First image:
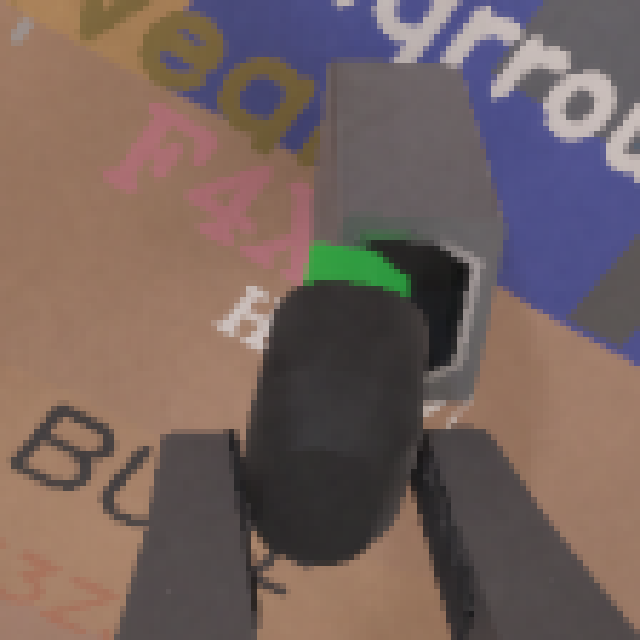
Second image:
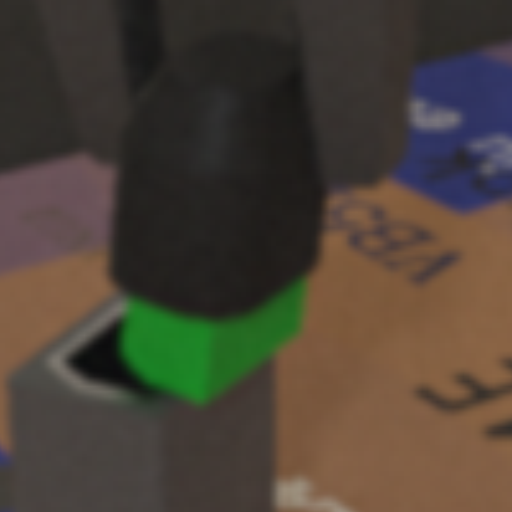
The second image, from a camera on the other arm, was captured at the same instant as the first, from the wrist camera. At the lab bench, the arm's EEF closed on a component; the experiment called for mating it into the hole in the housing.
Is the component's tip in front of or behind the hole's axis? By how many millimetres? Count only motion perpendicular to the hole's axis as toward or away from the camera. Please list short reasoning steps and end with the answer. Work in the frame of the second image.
The second image: tip at (205, 350), hole at (143, 346)
The first image: tip at (348, 317), hole at (410, 313)
Let g be the gap along the axis, d the offset away from the second image's camera, and s the offset to the right in the second image
s ≈ 5.5 mm
In the second image it looks -0.5 mm out along the axis: 0.89 g + 0.45 d - 0.01 s = -0.5
In the first image it looks -0.6 mm out along the axis: 0.58 g + 0.79 d + 0.21 s = -0.6
Solving: g = 1.0 mm, d = -2.9 mm
Answer: 2.9 mm in front
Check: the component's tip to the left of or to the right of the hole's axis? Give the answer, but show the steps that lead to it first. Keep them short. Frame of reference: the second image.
Tip at (205, 350), hole at (143, 346)
Gap along the axis ≈ 0.9 mm
Pushed straight in, it lands at (205, 360)
Its miss has a component of 61.8 px to the right
Scale that way ≈ 11.19 px/mm
Offset = 61.8 / 11.19 = 5.5 mm
Answer: Right
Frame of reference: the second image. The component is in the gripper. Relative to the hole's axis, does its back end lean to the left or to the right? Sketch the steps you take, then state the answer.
Tip at (205, 350)
20 mm back along its center line: (227, 146)
If it were straight, that would be at (200, 141)
The difference has a component of 27.0 px to the right
At about 11.65 px/mm, that's 27.0 / 11.65 = 2.3 mm
Its back end leans asin(2.3 / 20) = 7° that way, so its tip points to the left
Answer: Right
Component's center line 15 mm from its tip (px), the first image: (334, 412)
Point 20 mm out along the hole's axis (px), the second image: (136, 140)
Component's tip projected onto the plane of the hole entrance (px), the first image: (347, 312)
